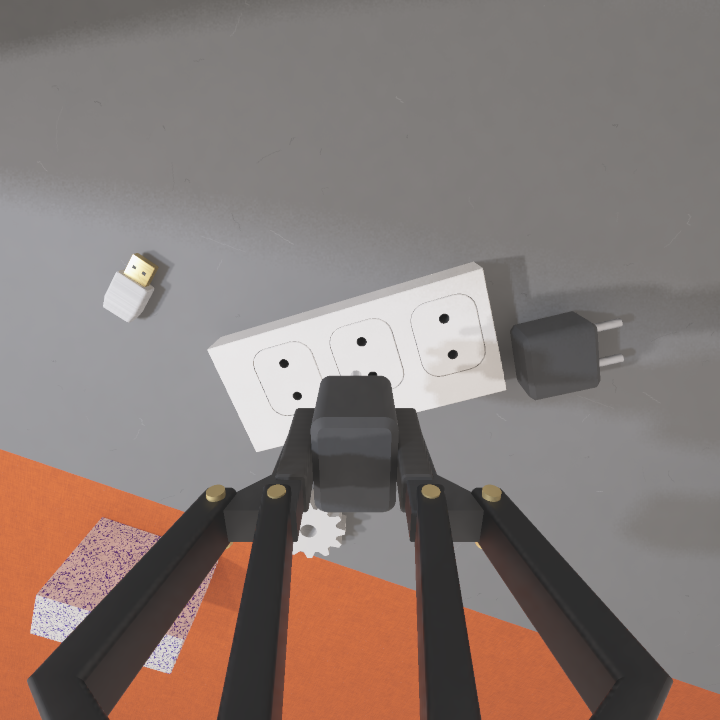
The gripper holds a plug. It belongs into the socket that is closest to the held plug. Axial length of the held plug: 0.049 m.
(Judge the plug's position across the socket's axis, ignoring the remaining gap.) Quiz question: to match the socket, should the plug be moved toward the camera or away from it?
Toward it

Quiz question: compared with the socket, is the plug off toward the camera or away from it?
Away from it

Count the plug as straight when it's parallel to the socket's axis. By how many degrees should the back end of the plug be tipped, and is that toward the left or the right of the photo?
2.2°, toward the left.

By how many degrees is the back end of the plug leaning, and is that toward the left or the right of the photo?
2.2°, toward the right.

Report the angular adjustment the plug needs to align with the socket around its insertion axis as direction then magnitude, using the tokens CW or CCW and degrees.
CCW 17.3

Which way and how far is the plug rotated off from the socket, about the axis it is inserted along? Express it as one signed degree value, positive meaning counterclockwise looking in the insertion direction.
-17.3°

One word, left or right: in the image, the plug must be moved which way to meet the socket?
right

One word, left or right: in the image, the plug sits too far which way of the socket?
left
